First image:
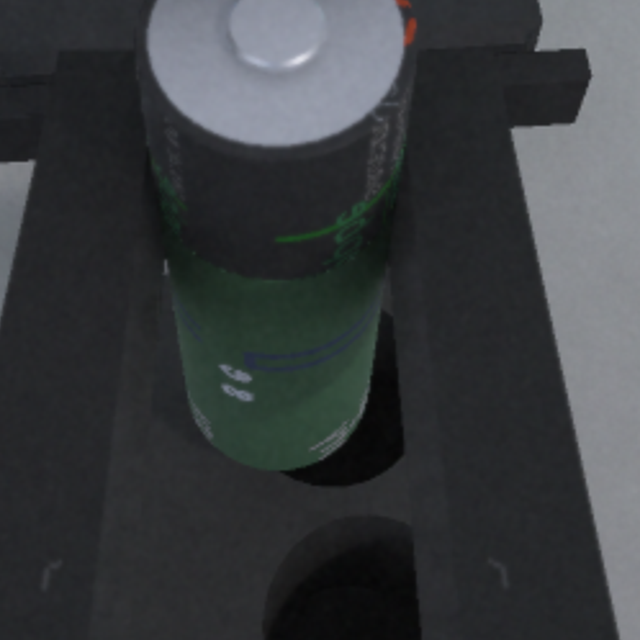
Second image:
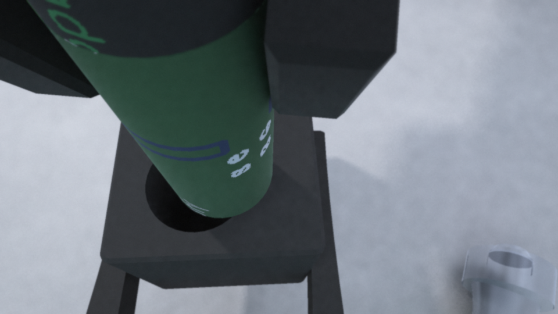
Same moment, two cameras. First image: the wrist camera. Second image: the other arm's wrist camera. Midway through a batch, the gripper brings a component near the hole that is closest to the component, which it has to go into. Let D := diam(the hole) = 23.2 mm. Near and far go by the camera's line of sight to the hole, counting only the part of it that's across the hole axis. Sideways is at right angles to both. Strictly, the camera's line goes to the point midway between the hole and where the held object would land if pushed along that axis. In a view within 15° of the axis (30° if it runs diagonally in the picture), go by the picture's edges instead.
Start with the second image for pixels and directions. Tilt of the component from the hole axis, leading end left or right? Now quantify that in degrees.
right, 1.3°

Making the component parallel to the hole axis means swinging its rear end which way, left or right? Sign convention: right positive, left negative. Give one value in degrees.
1.3

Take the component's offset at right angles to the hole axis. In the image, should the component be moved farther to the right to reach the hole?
No

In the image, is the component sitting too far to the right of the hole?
Yes

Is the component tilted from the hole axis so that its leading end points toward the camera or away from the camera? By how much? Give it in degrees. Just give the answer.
away, 2.9°

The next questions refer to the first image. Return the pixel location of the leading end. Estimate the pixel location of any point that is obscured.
(277, 378)

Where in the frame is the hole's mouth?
(331, 386)

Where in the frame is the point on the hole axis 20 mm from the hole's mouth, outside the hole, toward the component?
(337, 329)

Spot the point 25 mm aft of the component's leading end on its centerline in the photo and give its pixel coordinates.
(277, 288)

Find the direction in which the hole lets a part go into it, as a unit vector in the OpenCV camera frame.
[-0.01, 0.56, 0.83]

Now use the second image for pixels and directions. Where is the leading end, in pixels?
(223, 169)

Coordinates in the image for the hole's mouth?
(197, 181)

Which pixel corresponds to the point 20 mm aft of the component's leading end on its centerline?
(208, 124)

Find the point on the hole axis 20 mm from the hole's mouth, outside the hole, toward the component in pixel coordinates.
(177, 138)

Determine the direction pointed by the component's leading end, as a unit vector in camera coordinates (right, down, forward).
[-0.01, 0.39, 0.92]

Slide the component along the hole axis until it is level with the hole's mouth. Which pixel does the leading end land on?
(225, 180)

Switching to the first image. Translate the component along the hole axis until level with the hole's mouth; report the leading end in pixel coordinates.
(277, 394)
